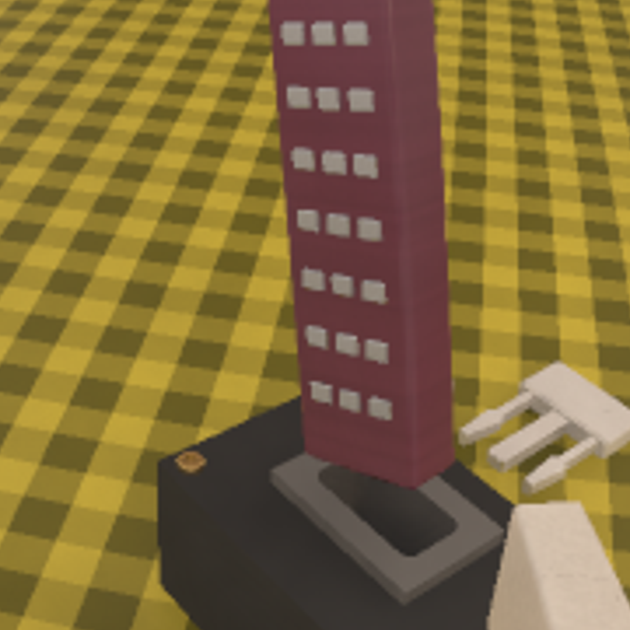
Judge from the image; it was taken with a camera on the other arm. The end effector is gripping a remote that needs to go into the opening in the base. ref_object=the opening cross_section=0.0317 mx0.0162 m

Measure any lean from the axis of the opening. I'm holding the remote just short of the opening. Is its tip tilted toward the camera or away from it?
Toward the camera.
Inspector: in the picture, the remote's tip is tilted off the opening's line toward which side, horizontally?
Right
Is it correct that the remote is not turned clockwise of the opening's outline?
Yes
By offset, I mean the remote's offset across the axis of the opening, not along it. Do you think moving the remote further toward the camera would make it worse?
Yes
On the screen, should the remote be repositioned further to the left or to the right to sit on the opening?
It should be repositioned further to the right.
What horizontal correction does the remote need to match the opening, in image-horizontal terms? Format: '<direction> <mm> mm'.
right 3 mm
